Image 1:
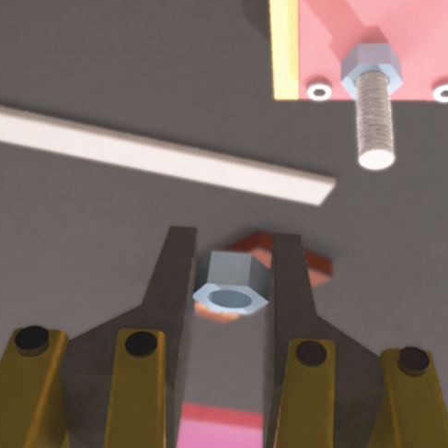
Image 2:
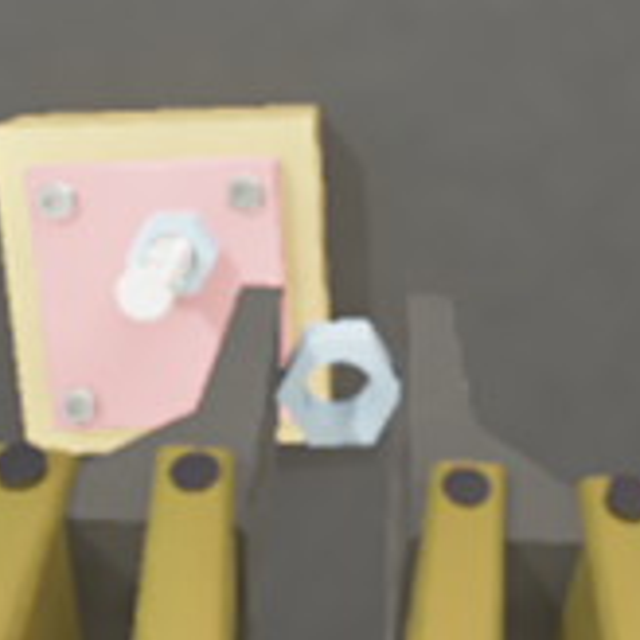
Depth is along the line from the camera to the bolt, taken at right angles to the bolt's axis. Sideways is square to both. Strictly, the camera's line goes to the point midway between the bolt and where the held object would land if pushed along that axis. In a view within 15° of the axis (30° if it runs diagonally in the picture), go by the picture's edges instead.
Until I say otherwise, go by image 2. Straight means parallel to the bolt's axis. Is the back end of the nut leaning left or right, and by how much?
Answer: Right, 4°
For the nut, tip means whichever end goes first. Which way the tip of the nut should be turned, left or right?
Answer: It should be turned to the right.
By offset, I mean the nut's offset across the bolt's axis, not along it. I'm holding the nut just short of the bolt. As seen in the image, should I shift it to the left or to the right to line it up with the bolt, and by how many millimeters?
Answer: To the left, 27.8 mm
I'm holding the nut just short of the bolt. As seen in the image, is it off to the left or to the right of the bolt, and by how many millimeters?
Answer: To the right, 27.8 mm
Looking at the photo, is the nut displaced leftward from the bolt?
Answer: No
